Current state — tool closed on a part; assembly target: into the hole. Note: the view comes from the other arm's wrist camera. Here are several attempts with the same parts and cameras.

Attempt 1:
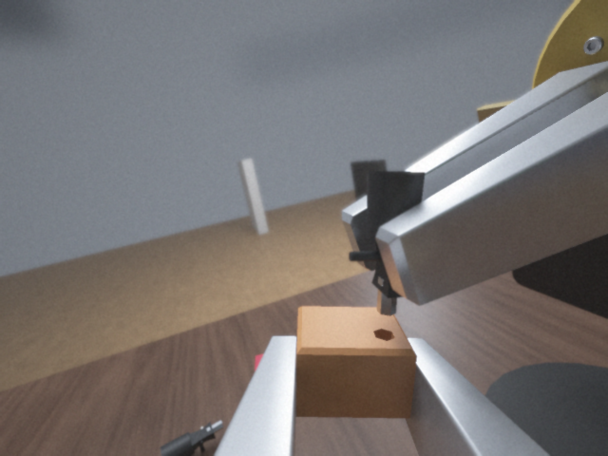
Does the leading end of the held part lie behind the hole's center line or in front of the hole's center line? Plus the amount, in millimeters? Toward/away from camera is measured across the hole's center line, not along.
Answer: 1.2 mm in front
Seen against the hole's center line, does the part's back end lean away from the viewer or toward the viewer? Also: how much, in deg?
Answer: 3 degrees away
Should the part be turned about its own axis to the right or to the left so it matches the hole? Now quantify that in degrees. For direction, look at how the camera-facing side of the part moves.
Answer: 9 degrees left
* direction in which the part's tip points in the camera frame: [-0.02, 0.99, 0.17]

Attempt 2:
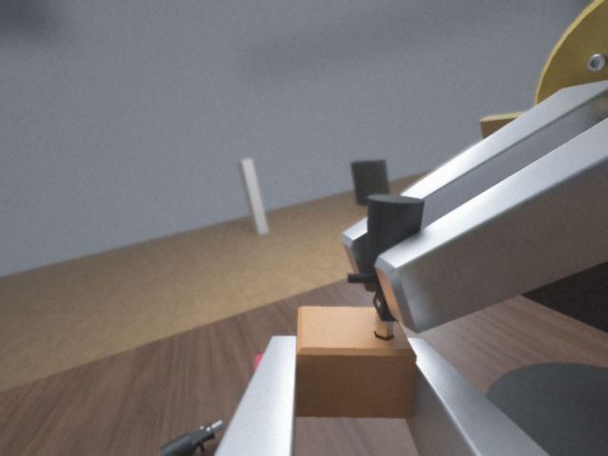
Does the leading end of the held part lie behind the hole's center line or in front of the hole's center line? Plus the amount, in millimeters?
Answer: 0.3 mm in front
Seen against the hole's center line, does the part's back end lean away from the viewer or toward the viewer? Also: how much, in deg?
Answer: 0 degrees
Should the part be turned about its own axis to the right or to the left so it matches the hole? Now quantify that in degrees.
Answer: 0 degrees
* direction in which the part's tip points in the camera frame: [-0.02, 0.97, 0.23]
